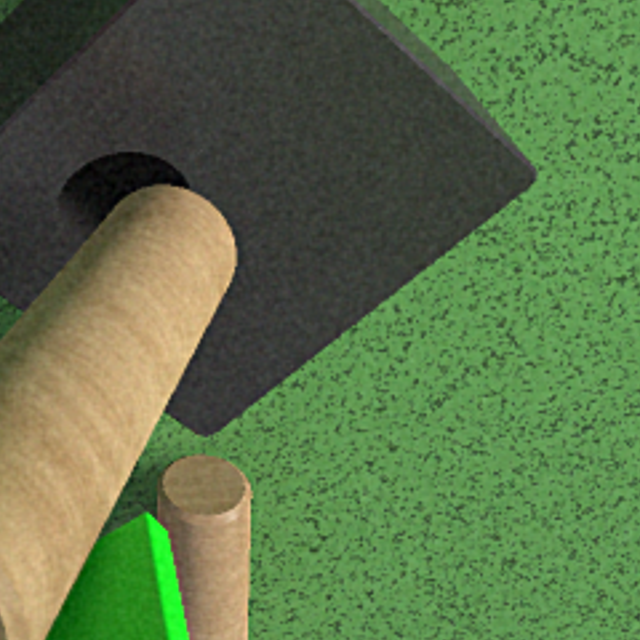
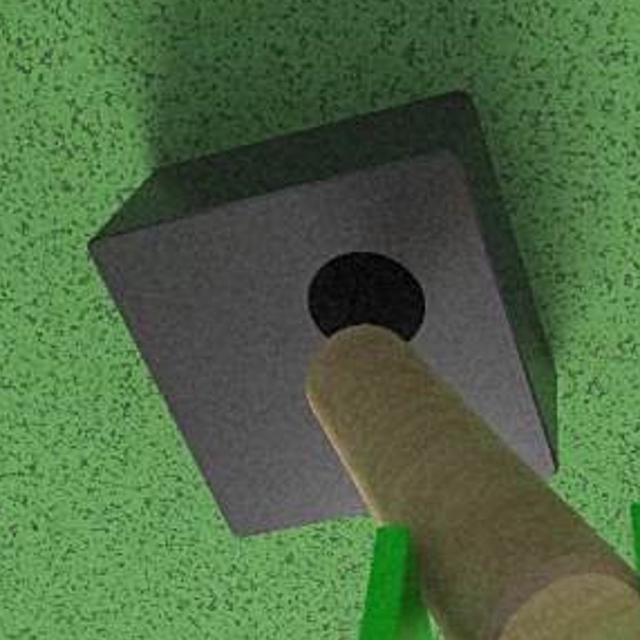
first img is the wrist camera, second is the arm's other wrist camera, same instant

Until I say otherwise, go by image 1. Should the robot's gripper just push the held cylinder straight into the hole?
No. Swing the held cylinder's back end 19.9 degrees right and 19.5 degrees to the far side, pivoting on its tip. Move the held cylinder 5.2 mm left and 2.4 mm to the far side. Then push it straight in.
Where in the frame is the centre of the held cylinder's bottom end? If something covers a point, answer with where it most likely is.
(171, 245)
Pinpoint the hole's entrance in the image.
(124, 211)
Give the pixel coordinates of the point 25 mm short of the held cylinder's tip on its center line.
(121, 319)
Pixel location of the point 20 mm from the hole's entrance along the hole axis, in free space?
(145, 292)
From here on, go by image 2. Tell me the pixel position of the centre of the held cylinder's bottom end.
(359, 376)
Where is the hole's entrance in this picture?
(366, 304)
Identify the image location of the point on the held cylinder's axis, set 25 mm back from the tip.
(400, 429)
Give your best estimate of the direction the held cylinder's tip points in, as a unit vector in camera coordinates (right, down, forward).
[-0.36, -0.18, 0.92]
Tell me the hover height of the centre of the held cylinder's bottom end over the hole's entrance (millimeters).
14.5
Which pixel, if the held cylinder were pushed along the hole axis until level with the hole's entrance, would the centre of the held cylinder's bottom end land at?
(373, 331)
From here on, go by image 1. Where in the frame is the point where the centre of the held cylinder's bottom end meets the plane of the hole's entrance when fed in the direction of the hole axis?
(154, 189)
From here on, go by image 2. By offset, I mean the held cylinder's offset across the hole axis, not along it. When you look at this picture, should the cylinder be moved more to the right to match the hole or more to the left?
left
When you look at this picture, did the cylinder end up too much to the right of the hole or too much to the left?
right
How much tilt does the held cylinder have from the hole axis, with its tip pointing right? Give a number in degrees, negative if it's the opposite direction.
-17.7
